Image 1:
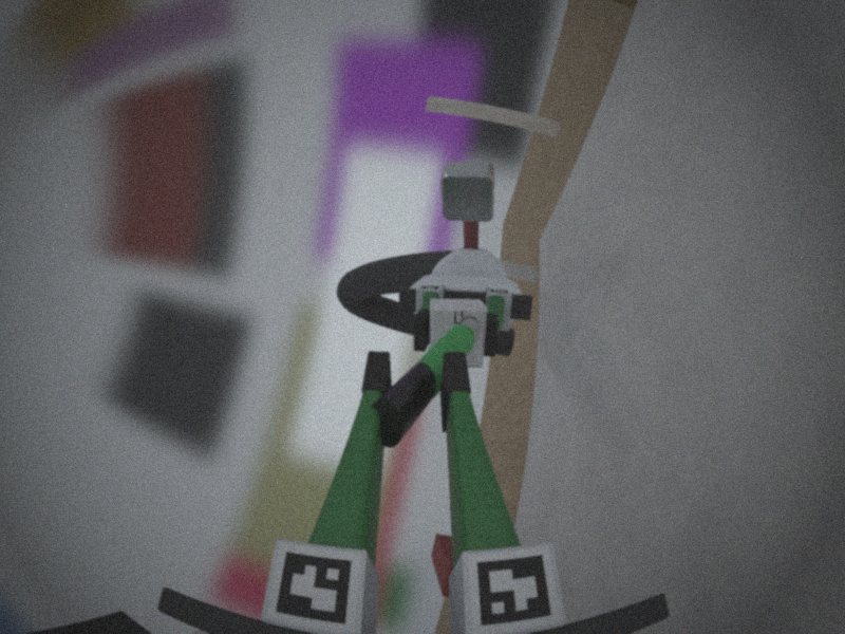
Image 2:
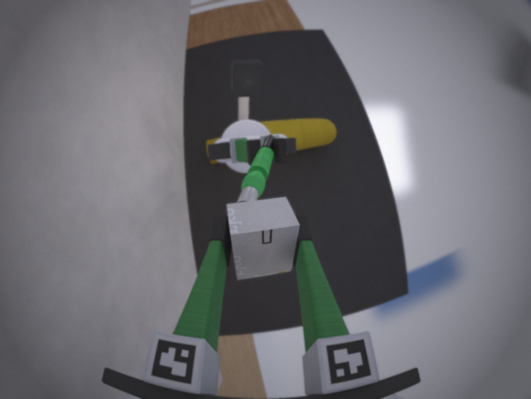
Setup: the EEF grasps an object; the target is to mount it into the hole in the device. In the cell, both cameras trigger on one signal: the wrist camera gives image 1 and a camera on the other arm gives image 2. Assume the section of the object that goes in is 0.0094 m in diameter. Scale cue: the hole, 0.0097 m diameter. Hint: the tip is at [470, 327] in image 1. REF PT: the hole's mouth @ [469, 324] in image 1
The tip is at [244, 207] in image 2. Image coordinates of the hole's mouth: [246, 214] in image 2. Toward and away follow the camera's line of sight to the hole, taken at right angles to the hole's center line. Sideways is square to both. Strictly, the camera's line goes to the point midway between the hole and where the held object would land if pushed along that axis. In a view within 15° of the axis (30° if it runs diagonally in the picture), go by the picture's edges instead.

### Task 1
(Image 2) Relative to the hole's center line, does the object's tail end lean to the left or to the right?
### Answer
right
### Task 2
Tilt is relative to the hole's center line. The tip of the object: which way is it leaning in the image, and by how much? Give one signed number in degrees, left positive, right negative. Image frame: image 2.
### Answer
21.6°
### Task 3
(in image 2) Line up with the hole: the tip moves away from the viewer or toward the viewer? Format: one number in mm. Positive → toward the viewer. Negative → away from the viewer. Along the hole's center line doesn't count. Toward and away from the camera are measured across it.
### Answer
0
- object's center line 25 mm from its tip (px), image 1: [457, 343]
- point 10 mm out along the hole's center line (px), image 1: [472, 330]
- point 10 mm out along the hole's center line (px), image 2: [243, 201]
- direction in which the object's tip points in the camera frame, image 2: [-0.18, 0.60, -0.78]
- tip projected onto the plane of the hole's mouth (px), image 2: [246, 214]
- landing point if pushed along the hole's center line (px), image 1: [469, 324]
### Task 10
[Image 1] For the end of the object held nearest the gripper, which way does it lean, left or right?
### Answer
left
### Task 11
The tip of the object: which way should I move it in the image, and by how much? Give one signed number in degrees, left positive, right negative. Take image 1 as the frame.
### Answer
18.8°
